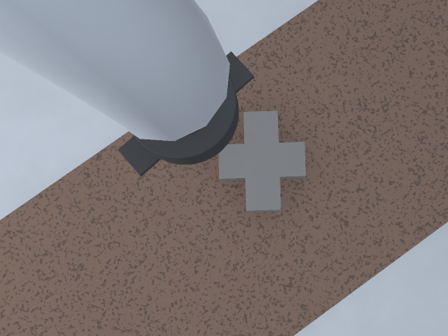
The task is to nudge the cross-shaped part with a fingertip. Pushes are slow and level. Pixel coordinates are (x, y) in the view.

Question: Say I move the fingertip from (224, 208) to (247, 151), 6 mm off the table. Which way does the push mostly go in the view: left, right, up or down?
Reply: up

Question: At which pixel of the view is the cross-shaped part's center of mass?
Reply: (262, 161)

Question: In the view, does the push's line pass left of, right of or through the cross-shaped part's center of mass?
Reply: Left of it

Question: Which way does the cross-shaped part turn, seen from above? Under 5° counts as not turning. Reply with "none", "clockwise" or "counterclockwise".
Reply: clockwise
